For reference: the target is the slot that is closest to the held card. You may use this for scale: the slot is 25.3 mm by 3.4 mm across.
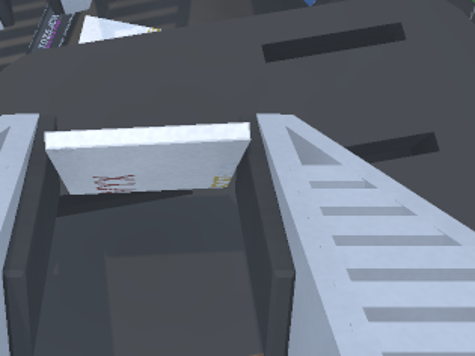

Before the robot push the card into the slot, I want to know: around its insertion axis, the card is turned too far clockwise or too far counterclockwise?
Too far clockwise

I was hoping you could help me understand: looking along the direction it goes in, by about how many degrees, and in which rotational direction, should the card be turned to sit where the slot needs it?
7° counterclockwise

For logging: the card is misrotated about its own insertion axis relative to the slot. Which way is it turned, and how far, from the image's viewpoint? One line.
clockwise 7 degrees

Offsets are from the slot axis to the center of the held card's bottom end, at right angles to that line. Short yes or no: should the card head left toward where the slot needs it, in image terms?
Yes

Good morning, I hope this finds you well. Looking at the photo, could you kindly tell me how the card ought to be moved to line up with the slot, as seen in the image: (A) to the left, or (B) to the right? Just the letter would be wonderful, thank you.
A

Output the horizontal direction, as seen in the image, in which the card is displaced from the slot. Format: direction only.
right

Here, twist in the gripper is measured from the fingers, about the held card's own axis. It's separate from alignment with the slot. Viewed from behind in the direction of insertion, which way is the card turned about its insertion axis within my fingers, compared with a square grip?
Anticlockwise
